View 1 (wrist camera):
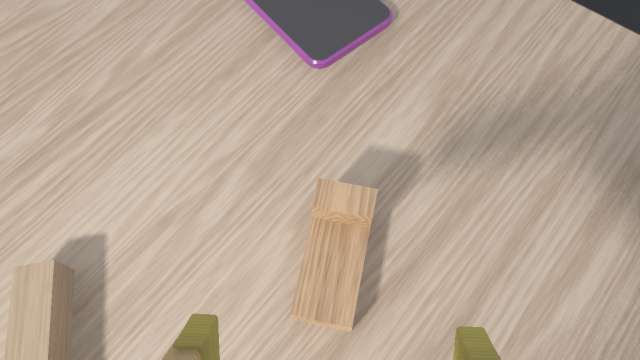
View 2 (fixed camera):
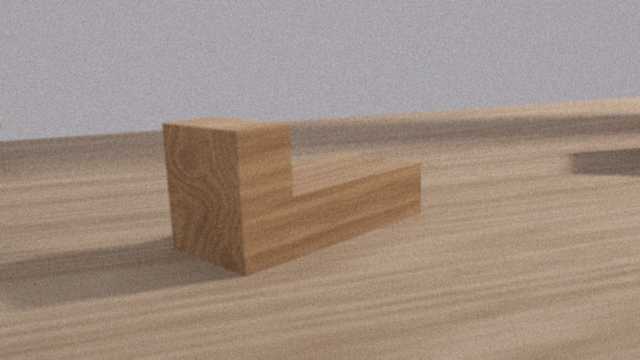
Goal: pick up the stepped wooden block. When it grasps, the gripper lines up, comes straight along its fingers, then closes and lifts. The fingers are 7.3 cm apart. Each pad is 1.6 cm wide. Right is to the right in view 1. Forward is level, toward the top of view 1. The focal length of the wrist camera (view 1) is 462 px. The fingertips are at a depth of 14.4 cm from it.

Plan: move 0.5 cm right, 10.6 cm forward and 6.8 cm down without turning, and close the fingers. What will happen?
The fingers miss it, and close on air.
